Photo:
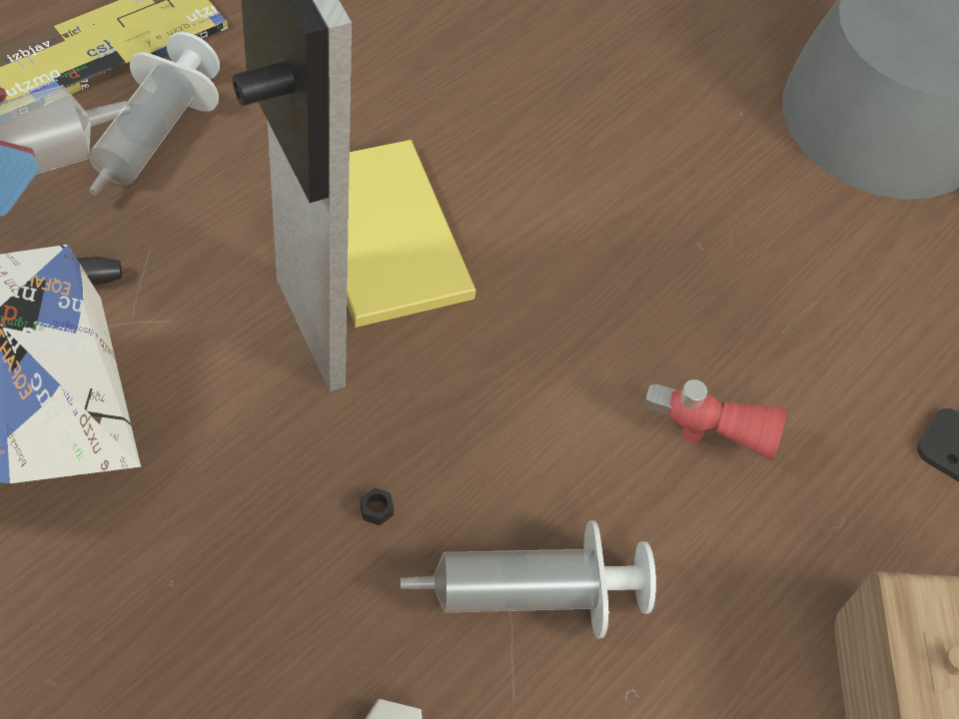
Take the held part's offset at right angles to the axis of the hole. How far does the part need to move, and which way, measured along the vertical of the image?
3 mm toward the bottom

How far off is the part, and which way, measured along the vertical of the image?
3 mm toward the top

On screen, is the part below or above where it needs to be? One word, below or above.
above
